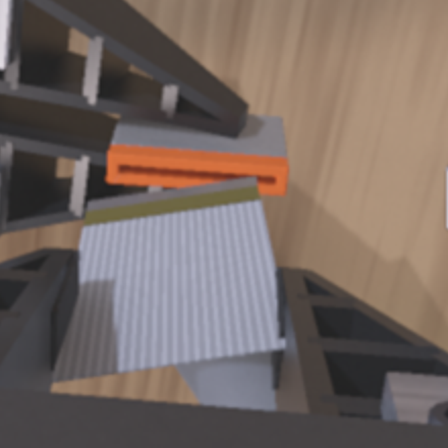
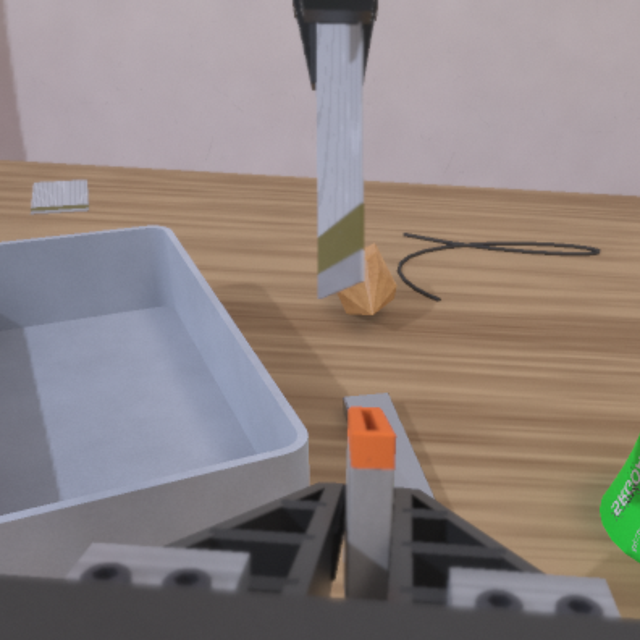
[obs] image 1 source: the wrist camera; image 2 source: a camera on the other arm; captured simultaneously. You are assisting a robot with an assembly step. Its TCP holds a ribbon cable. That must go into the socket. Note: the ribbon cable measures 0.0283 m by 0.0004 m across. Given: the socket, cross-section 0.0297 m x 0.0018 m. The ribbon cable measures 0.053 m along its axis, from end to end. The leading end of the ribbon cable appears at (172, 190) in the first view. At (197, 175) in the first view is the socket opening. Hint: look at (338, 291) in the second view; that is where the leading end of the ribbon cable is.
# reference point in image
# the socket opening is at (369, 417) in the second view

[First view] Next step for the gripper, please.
Swing the ribbon cable's back end 3° to the left and 3° further from the camera, pivoting on its tip. Turn it 13° clockwise, as seen from its back end. Shift the ribbon cable 4.2 mm to the right and 5.5 mm further from the camera. Then push it straight in.

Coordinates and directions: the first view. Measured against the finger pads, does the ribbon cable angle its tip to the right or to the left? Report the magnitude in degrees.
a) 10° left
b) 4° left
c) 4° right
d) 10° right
b

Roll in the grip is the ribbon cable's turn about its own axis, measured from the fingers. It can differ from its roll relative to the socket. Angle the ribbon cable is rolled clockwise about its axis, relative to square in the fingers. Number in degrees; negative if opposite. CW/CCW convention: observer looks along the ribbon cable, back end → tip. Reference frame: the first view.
-13
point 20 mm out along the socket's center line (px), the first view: (193, 224)
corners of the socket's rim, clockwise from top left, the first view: (118, 165), (277, 177), (276, 186), (118, 174)
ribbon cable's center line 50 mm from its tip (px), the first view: (172, 349)
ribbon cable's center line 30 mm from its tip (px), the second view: (336, 82)
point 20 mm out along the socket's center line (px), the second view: (375, 289)
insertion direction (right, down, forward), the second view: [-0.05, 0.99, 0.14]
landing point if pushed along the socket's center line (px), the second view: (333, 419)
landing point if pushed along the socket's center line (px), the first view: (178, 146)

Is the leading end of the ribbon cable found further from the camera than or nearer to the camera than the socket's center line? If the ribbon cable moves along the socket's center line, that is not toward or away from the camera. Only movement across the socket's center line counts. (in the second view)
nearer

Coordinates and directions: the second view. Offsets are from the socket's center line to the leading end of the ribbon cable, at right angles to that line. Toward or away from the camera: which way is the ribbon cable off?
Toward the camera

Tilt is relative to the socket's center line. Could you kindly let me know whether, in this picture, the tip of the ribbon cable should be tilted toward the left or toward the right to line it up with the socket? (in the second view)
The tip should be tilted toward the left.
